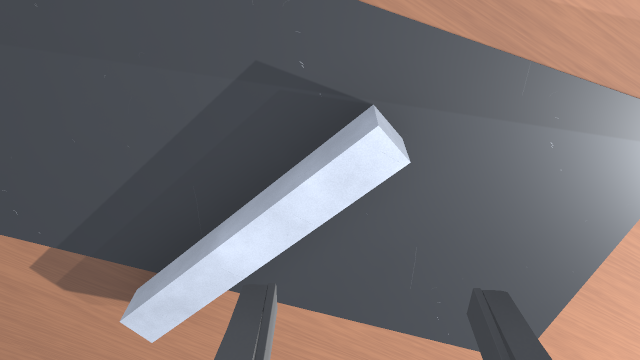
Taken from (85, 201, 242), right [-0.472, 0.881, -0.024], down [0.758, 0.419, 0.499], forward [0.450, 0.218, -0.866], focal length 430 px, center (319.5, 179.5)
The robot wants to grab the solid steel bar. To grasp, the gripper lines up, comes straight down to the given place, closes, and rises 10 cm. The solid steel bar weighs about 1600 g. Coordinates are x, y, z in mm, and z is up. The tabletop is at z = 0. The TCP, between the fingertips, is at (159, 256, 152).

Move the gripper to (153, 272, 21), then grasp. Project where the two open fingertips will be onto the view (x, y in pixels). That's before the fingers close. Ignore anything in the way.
(333, 126) and (433, 128)

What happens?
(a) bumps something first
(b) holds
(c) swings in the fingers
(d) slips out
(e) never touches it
d
